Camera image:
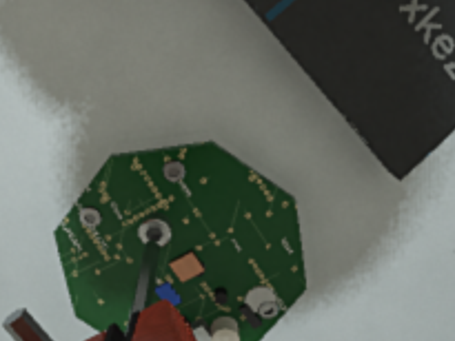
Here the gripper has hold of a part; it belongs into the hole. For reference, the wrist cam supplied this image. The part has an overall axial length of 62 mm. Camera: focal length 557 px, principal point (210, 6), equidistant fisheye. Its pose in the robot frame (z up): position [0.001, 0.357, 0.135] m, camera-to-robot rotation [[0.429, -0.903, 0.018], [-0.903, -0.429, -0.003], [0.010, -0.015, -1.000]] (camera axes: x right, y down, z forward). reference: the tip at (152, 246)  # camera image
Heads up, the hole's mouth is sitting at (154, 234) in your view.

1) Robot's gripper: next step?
Roll the part 3° clockwise, as seen from its back end. Then push it straight in.
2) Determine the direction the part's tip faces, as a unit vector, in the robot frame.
[0.02, 0.02, -1.00]
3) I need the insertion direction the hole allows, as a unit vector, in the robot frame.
[0.00, 0.00, -1.00]
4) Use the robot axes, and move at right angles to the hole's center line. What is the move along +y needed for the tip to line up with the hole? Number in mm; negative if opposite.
0.2
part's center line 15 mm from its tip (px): (146, 276)
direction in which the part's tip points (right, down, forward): [-0.02, -0.01, 1.00]
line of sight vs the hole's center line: 23°
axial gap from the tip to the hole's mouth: 6.8 mm
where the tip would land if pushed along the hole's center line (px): (154, 234)
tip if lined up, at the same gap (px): (151, 245)
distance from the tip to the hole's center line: 0.2 mm
